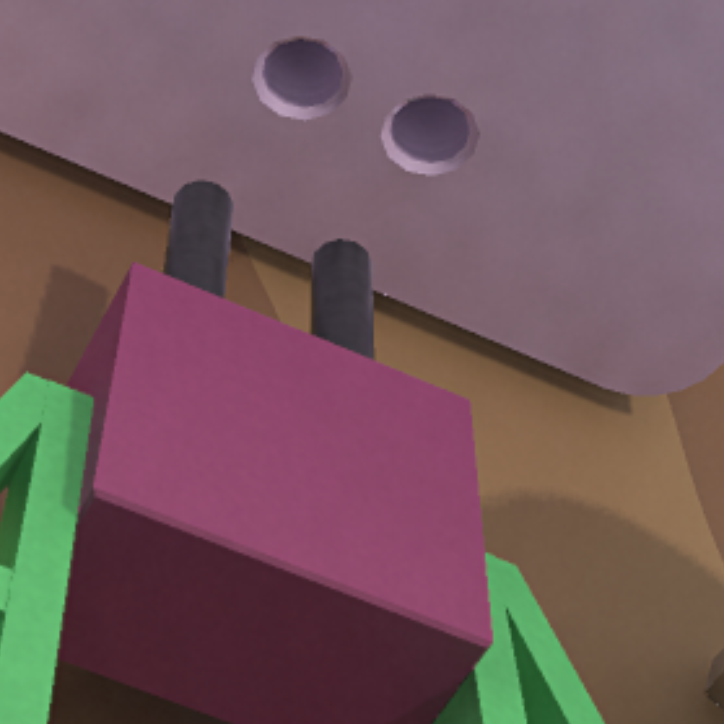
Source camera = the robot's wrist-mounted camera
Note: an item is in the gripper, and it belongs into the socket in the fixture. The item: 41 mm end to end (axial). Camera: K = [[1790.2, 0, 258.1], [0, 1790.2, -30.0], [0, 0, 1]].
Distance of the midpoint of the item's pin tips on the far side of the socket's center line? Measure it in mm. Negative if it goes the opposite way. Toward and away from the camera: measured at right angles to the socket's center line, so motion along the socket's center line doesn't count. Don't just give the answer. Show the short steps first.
Leading end at (272, 235), socket at (366, 107)
Gap along the axis ≈ 13.3 mm
Pushed straight in, it lands at (281, 138)
Its miss has a component of 36.5 px away from the camera
Scale that way ≈ 9.91 px/mm
Offset = 36.5 / 9.91 = 3.7 mm
=> +3.7
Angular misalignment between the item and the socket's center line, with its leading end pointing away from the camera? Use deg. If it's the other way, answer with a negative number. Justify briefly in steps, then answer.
If it were straight, the item would be seen about 38° from end-on
It's seen about 35° from end-on
Its tail end leans 38 - 35 = 3° towards the camera, so its leading end points away from the camera
=> +3
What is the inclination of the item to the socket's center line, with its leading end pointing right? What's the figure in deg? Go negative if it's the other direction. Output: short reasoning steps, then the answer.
Leading end at (272, 235)
30 mm back along its center line: (256, 509)
If it were straight, that would be at (245, 526)
The difference has a component of 9.5 px right
At about 15.82 px/mm, that's 9.5 / 15.82 = 0.6 mm
Its tail end leans asin(0.6 / 30) = 1° that way, so its leading end points left
=> -1
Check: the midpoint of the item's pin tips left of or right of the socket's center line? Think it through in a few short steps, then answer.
Leading end at (272, 235), socket at (366, 107)
Gap along the axis ≈ 13.3 mm
Pushed straight in, it lands at (281, 138)
Its miss has a component of 82.9 px left
Scale that way ≈ 11.93 px/mm
Offset = 82.9 / 11.93 = 6.9 mm
=> left
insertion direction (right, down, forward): [0.06, -0.49, 0.87]
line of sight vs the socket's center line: 34°
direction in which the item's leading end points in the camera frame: [0.04, -0.44, 0.90]
